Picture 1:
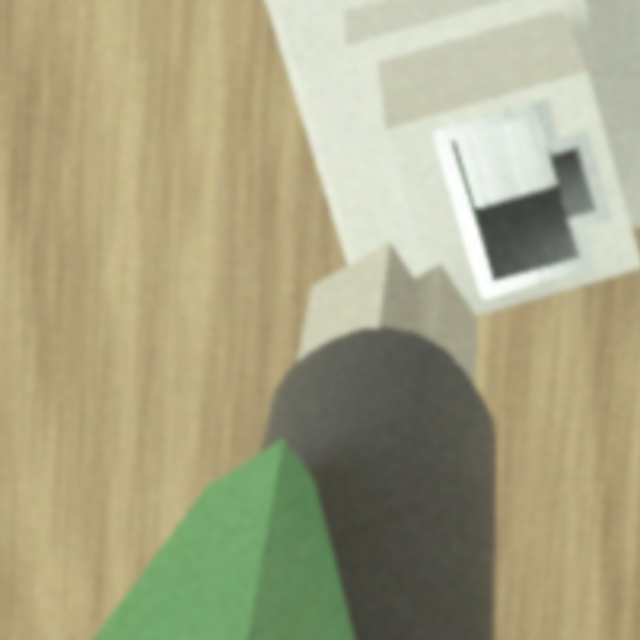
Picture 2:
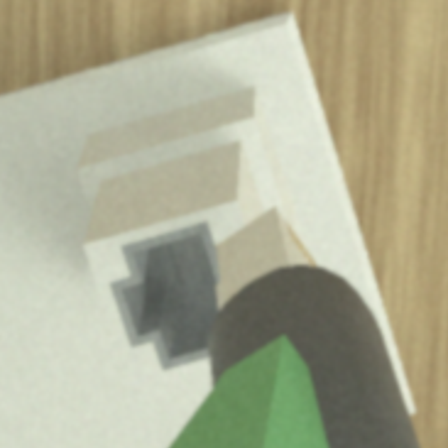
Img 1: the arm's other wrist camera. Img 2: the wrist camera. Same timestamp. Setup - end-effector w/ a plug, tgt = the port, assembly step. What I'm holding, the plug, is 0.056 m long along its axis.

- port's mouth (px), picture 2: [184, 296]
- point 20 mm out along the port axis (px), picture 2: [171, 401]
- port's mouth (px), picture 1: [515, 199]
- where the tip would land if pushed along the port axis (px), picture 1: [389, 280]

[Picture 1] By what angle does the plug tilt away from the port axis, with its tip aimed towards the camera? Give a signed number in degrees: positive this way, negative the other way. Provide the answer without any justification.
0
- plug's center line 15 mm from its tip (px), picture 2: [296, 345]
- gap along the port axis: 8.1 mm
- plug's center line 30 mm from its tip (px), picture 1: [368, 556]
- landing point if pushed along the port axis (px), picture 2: [280, 235]
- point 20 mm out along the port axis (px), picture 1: [544, 312]

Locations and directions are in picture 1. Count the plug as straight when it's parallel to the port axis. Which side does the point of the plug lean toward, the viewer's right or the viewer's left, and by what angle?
The viewer's right, 6°

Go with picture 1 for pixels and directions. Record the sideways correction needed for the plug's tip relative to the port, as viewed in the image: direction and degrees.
Left, 6°
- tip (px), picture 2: [279, 271]
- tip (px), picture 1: [394, 326]
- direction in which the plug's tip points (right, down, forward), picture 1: [0.04, -0.21, 0.98]
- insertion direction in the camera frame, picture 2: [-0.05, -0.19, 0.98]

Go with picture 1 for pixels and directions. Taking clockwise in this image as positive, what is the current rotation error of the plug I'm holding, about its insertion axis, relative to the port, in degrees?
-17°

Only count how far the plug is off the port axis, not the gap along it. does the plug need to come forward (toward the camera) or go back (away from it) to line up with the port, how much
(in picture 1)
forward, 4.5 mm

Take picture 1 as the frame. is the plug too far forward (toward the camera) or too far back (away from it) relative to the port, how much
too far back, 4.5 mm
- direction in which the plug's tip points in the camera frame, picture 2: [-0.15, -0.17, 0.97]
